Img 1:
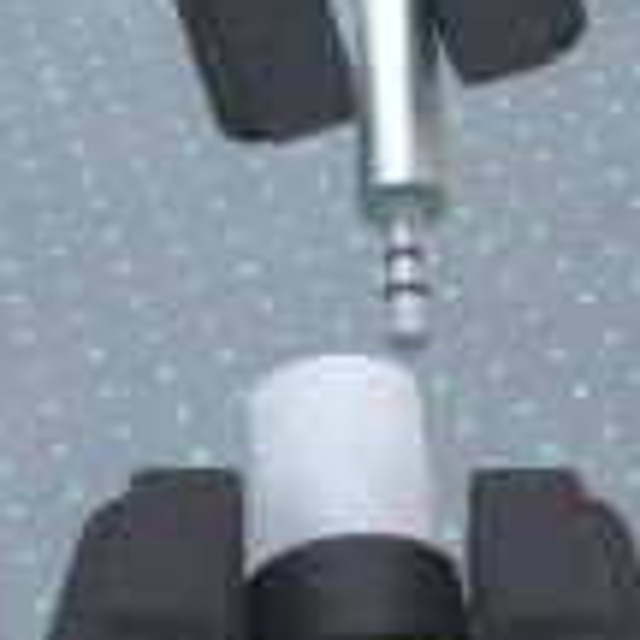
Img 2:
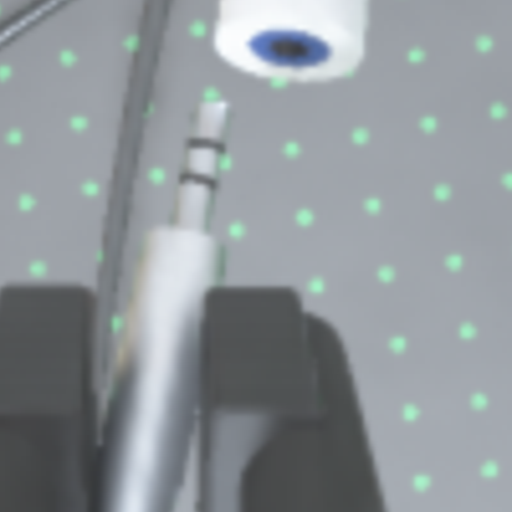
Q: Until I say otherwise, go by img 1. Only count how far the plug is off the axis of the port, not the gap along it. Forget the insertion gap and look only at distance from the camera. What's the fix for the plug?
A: Move it toward the camera.
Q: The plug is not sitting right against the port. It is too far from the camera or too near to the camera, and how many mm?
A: Too far from the camera, by 2.2 mm.
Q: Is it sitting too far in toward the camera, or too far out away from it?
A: Too far out away from it
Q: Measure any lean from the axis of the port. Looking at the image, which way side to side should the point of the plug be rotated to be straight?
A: Right
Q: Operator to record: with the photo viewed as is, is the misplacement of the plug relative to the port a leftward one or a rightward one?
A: Rightward
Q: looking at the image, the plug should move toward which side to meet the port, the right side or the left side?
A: the left side
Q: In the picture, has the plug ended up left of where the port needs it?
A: No
